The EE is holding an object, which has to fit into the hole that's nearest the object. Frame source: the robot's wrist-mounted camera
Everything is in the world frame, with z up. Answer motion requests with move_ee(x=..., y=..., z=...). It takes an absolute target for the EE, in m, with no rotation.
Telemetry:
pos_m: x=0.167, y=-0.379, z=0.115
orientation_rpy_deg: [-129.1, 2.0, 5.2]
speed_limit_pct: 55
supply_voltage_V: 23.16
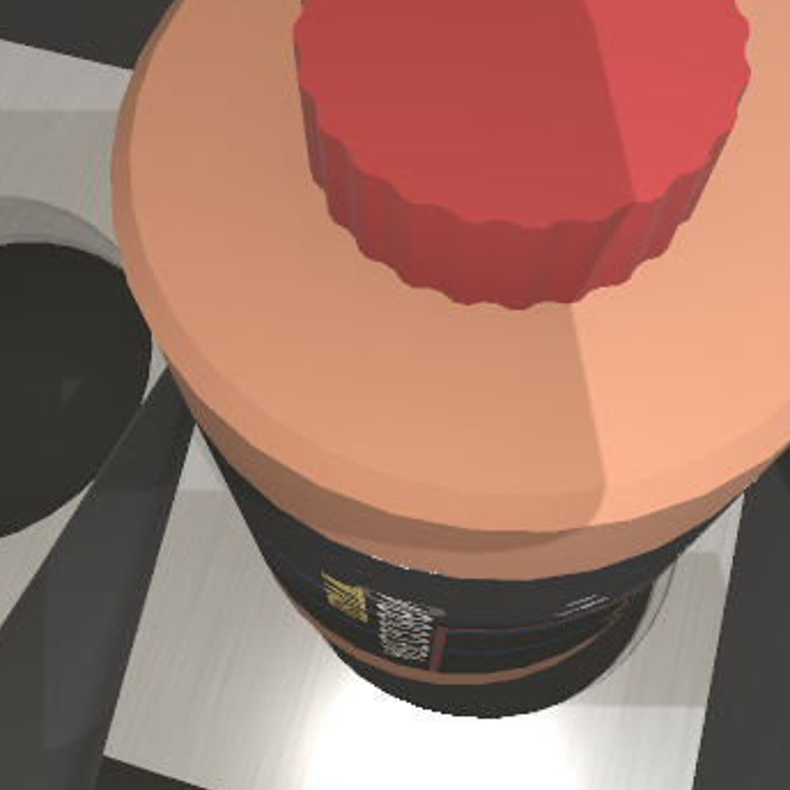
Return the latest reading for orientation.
[-129.1, 2.0, 5.2]
